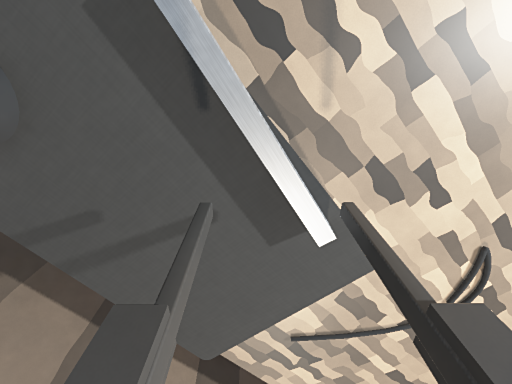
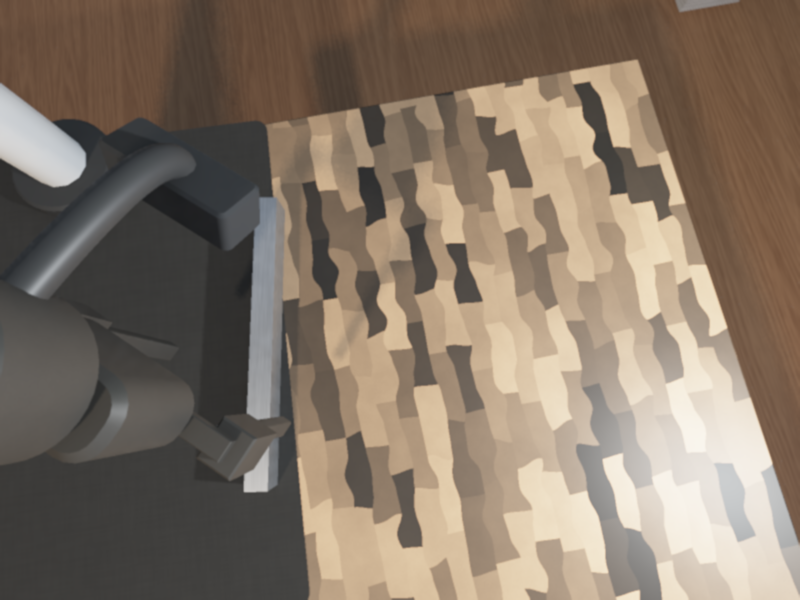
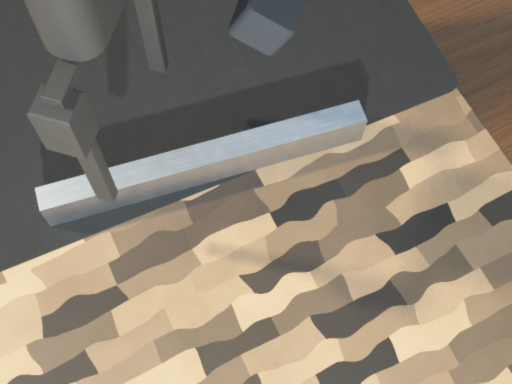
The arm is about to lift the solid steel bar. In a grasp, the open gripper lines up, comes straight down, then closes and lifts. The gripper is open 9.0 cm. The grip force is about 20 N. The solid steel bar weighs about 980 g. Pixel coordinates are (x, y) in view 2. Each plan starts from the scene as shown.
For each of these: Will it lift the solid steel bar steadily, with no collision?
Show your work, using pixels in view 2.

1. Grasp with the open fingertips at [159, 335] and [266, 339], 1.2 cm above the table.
Way in: a finger hits the solid steel bar at [261, 343].
Answer: No

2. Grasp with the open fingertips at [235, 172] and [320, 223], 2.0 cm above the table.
Way in: clear.
The fingers overlap it by 1.0 cm from their tips.
They meet a corner or a slope.
That's too steep for friction to hold.
Answer: No

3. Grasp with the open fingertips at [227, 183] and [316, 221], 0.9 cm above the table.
Way in: clear.
The fingers overlap it by 2.1 cm from their tips.
They meet a corner or a slope.
That's too steep for friction to hold.
Answer: No
